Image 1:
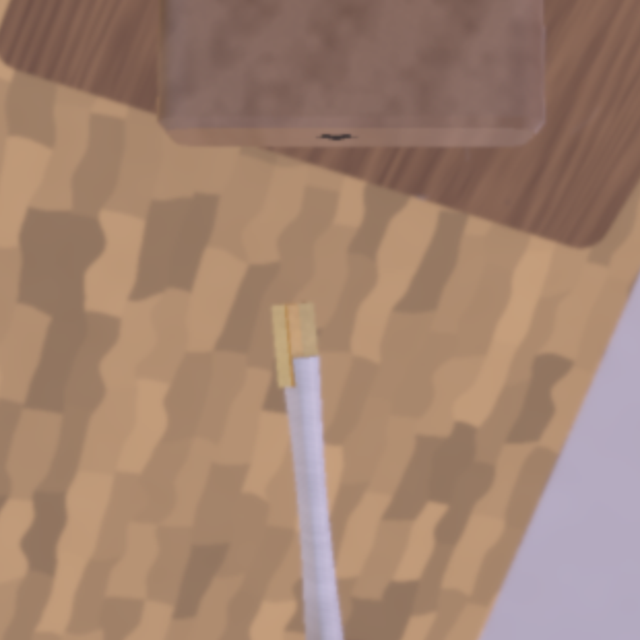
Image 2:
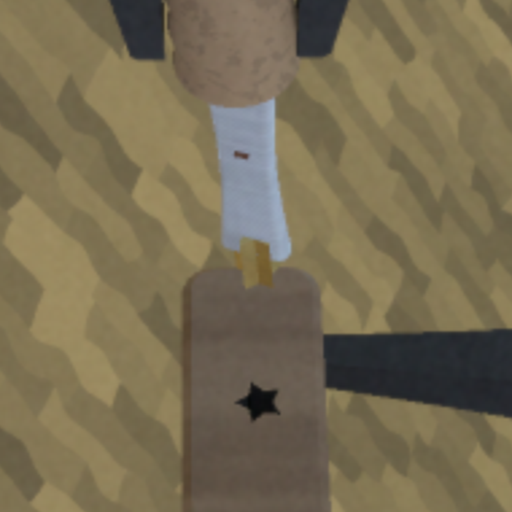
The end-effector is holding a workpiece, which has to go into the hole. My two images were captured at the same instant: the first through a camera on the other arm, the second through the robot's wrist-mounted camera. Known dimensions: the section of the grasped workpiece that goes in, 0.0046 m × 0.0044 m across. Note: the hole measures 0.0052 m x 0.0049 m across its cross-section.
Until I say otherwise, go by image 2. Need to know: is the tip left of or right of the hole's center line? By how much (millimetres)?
0 mm
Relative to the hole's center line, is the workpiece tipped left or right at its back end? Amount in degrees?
left, 3°
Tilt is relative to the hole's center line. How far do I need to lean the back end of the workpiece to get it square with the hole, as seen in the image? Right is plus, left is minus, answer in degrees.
3°
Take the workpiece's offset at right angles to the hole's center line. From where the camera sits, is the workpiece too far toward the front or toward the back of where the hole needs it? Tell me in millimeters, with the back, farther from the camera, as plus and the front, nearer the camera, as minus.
+4 mm
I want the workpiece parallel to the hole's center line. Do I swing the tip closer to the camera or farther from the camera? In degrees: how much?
closer, 5°
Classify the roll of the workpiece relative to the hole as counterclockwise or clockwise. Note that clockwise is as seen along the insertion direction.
clockwise
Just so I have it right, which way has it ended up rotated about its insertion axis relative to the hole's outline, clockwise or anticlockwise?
Clockwise
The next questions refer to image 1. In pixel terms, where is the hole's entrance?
(336, 137)
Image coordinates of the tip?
(294, 303)
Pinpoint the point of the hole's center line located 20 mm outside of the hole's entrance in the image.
(336, 325)
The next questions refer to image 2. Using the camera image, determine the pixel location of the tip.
(259, 272)
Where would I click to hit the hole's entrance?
(259, 402)
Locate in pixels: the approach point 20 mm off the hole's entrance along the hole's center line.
(261, 294)
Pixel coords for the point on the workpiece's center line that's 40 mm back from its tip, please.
(233, 30)
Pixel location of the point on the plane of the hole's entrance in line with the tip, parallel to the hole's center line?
(258, 367)
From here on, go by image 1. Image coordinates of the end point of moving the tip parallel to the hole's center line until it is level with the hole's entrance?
(295, 137)
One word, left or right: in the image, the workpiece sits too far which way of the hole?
left
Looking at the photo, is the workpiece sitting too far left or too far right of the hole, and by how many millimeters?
Too far left, 4 mm
